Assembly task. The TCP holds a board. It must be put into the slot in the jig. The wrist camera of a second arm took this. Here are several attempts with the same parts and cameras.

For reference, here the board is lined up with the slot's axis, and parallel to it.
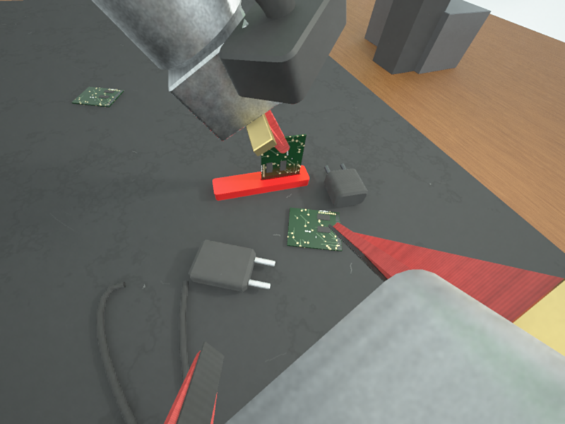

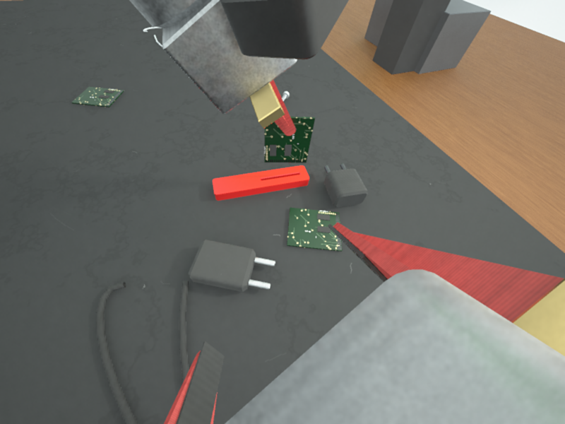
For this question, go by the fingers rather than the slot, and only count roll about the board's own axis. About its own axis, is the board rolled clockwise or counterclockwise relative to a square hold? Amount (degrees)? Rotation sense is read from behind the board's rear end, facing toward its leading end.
clockwise, 12 deg
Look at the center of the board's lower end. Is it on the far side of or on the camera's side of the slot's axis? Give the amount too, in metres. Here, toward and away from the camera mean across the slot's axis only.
far side, 0.0013 m
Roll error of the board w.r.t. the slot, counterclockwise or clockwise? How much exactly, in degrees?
clockwise, 12 deg
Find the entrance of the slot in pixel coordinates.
[280, 176]
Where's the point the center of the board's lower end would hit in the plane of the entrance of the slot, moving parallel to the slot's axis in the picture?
[284, 175]
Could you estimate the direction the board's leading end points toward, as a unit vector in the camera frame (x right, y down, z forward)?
[-0.06, 0.57, 0.82]

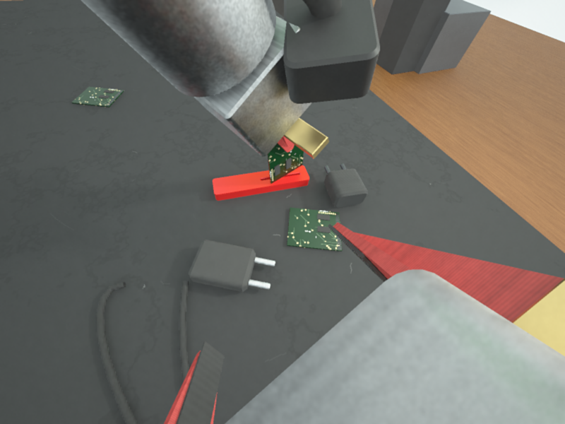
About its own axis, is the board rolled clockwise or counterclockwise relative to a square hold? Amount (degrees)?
clockwise, 5 deg
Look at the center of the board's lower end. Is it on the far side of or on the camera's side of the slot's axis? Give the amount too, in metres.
far side, 0.0019 m
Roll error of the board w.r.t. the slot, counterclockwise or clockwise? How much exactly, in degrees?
counterclockwise, 22 deg
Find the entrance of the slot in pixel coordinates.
[280, 176]
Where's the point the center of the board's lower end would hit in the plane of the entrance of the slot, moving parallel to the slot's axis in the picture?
[286, 175]
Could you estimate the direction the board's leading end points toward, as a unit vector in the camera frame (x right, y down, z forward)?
[0.02, 0.53, 0.85]

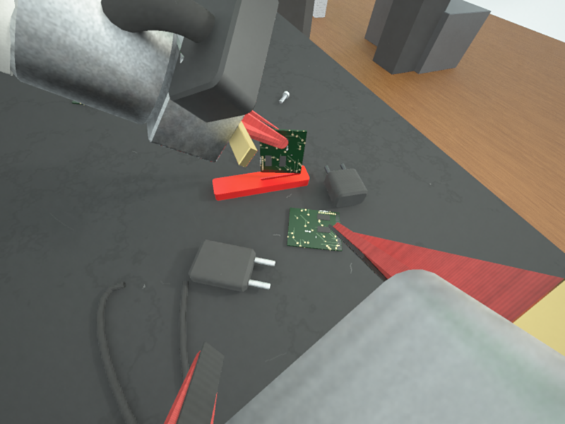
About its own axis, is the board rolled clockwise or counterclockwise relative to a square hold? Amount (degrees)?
clockwise, 22 deg
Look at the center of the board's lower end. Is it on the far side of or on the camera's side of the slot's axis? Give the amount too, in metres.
camera's side, 0.0003 m
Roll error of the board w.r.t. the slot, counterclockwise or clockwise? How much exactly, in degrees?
clockwise, 15 deg
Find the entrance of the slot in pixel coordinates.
[280, 176]
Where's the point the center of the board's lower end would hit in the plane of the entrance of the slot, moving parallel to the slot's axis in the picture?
[280, 176]
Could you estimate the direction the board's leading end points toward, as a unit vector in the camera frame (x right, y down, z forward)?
[-0.05, 0.63, 0.78]

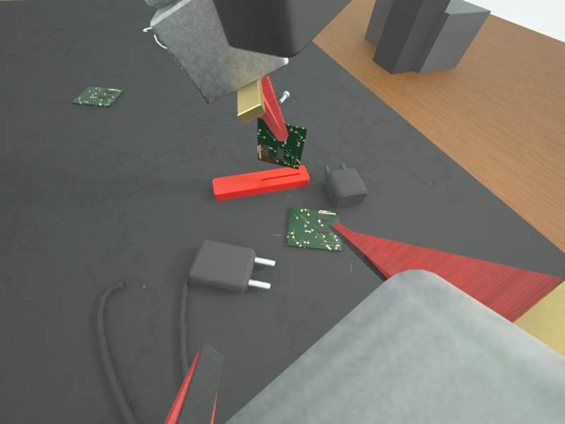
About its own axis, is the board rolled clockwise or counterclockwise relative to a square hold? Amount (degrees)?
clockwise, 21 deg
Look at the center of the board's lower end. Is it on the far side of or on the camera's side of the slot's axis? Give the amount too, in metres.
camera's side, 0.0009 m
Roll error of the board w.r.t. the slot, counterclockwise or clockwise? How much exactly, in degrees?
clockwise, 29 deg
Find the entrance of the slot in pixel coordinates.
[280, 176]
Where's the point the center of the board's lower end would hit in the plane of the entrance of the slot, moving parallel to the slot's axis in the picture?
[277, 176]
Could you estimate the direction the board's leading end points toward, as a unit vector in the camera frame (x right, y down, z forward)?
[-0.08, 0.51, 0.86]

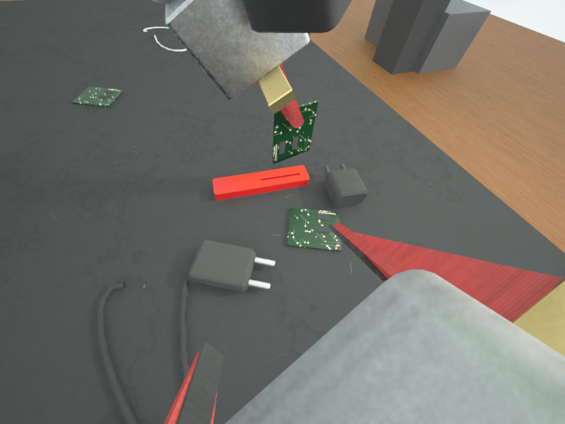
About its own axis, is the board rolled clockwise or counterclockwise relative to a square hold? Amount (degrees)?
counterclockwise, 18 deg
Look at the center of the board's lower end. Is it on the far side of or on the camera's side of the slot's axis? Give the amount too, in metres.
camera's side, 0.0010 m
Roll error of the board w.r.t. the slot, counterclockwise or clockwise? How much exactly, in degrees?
counterclockwise, 18 deg
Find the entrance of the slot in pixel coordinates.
[280, 176]
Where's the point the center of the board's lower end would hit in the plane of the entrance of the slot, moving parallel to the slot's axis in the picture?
[288, 177]
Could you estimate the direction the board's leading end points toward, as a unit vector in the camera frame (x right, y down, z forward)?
[-0.06, 0.61, 0.79]

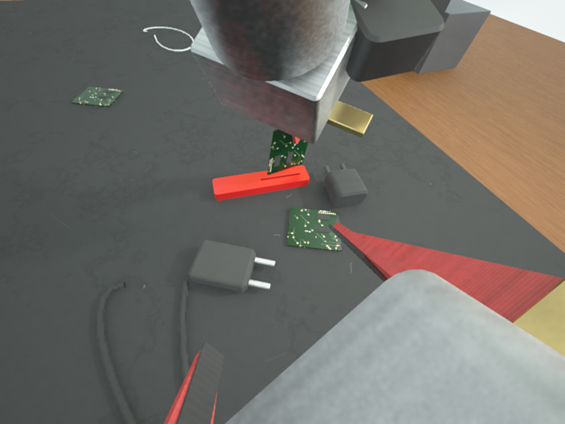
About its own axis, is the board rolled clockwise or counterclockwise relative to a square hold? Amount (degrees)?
clockwise, 31 deg
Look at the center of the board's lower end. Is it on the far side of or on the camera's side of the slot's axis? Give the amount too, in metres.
far side, 0.0004 m
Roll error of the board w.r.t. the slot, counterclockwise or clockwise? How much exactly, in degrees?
counterclockwise, 16 deg
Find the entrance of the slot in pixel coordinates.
[280, 176]
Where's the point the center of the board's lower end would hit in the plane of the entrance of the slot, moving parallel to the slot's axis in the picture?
[284, 176]
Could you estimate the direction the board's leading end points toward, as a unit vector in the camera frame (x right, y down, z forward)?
[-0.16, 0.60, 0.78]

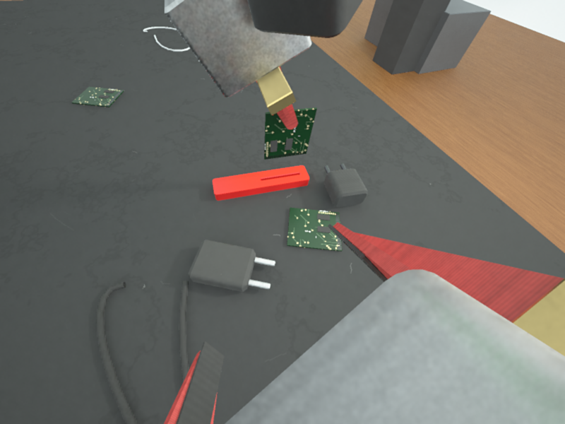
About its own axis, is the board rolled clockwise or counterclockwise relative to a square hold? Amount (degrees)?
0 deg
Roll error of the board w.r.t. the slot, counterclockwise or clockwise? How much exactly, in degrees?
0 deg
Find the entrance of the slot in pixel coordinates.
[280, 176]
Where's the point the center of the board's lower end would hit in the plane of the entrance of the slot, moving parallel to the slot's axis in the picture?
[283, 176]
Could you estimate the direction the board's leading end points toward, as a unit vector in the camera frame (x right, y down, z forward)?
[-0.09, 0.52, 0.85]
